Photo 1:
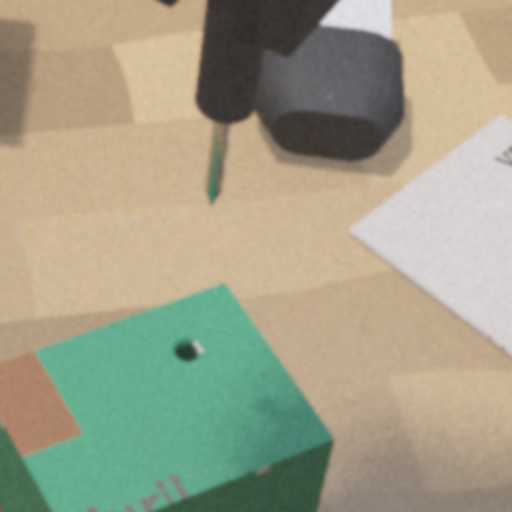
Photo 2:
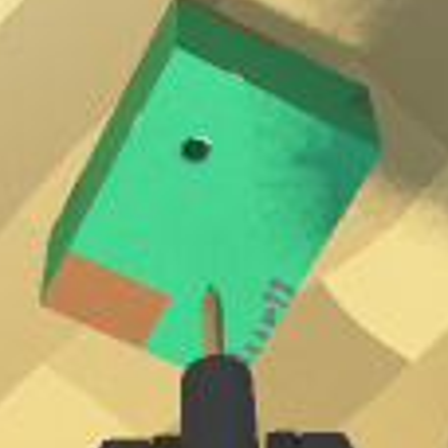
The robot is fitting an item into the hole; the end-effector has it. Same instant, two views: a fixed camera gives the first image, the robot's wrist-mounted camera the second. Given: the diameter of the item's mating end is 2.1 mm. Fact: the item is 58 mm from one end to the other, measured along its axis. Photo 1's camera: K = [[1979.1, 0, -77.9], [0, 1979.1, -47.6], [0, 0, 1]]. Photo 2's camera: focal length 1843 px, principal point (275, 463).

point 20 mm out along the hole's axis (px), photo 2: (197, 226)
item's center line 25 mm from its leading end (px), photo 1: (231, 58)
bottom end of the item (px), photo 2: (210, 285)
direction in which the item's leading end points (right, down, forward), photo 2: [-0.06, -0.58, 0.81]
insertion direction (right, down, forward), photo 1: [0.00, 0.75, 0.66]

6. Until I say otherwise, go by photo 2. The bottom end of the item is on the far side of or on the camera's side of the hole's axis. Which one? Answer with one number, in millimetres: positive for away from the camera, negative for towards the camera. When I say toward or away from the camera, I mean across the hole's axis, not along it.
1.9

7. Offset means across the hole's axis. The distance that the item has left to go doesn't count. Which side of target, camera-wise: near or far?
Far.

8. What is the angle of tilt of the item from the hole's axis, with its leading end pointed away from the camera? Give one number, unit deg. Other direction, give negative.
-3

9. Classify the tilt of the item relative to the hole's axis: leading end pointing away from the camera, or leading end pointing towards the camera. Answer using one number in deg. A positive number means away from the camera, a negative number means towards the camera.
-3
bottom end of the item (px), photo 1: (211, 205)
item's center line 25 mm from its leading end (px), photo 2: (219, 426)
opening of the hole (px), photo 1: (187, 350)

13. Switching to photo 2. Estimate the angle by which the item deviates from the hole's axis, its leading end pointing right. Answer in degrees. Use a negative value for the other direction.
-1

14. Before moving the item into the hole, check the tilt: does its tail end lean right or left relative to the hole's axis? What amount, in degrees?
right, 1°
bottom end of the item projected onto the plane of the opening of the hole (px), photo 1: (187, 364)
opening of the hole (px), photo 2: (196, 151)
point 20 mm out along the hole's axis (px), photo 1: (202, 246)
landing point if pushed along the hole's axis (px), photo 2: (207, 167)

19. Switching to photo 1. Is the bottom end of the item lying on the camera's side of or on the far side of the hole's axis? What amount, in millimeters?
camera's side, 2.3 mm

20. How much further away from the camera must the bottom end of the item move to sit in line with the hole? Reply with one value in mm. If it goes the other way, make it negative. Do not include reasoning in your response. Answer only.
2.3

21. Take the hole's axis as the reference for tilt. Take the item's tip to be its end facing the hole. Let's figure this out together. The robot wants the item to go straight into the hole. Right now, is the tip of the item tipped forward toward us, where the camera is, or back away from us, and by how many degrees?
Back away from us, 3 degrees.

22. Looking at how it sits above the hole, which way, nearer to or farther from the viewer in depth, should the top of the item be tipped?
Away from the viewer
